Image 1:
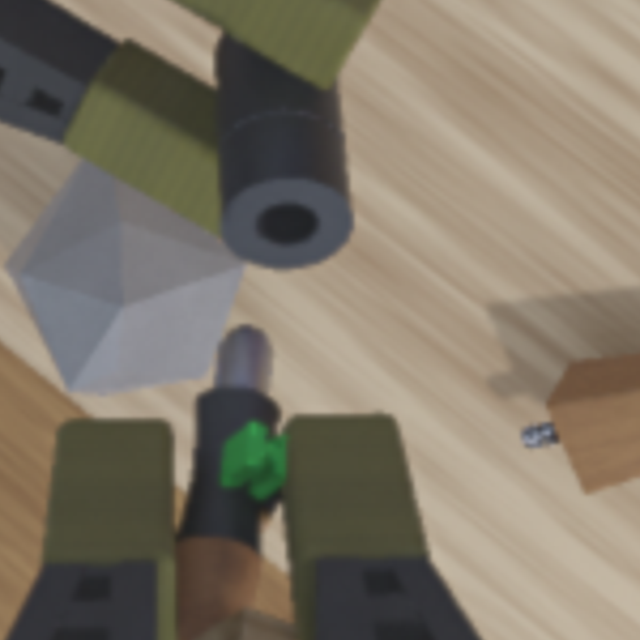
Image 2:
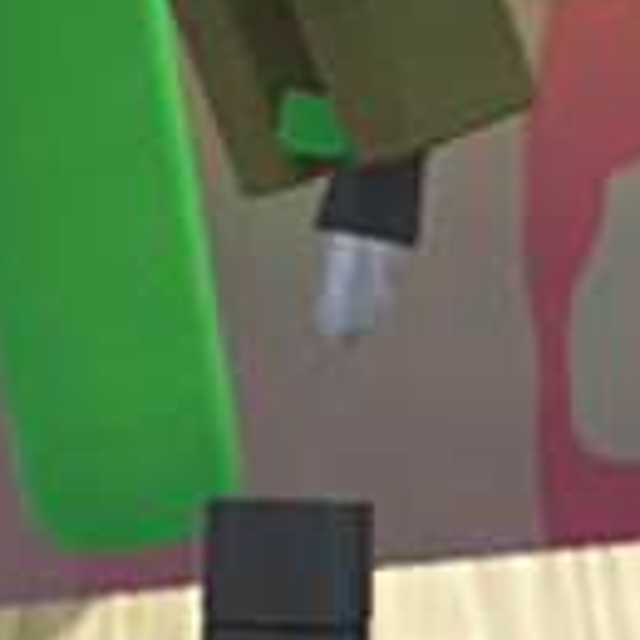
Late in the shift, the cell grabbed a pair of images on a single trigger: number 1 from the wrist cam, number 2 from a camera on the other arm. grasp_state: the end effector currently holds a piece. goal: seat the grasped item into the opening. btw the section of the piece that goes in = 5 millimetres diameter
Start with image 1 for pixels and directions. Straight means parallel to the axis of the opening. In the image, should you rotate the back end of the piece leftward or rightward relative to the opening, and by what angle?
Rightward, 9°
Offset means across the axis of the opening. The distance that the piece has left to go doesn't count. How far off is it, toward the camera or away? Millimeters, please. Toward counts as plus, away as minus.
-2 mm
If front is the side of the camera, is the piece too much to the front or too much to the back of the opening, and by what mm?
Too much to the back, 2 mm.
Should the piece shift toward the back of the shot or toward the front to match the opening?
Toward the front
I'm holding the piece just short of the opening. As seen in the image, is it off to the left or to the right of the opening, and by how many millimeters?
To the left, 4 mm
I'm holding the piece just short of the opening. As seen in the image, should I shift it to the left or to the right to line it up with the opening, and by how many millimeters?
To the right, 4 mm
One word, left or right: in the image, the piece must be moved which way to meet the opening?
right
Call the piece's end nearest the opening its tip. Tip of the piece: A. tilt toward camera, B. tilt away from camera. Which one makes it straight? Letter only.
B
